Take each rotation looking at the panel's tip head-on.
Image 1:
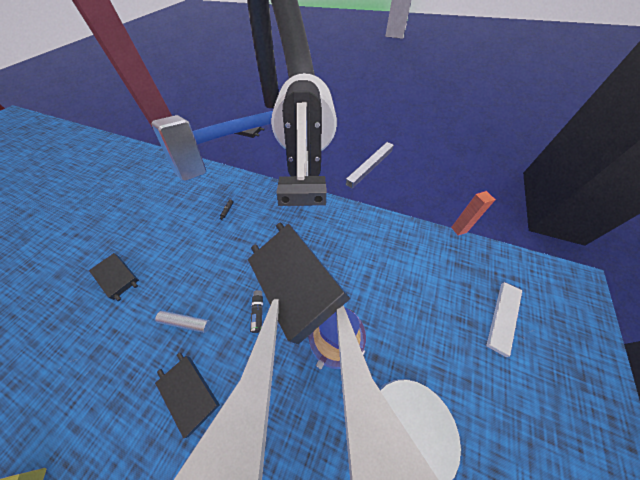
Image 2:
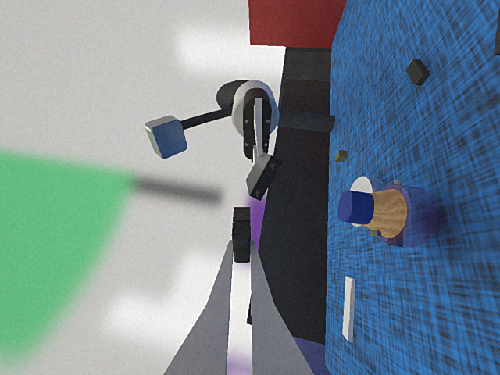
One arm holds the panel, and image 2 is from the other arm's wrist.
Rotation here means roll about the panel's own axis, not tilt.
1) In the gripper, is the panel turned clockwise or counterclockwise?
clockwise
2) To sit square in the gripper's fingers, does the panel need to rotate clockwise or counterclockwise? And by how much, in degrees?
counterclockwise, 29°
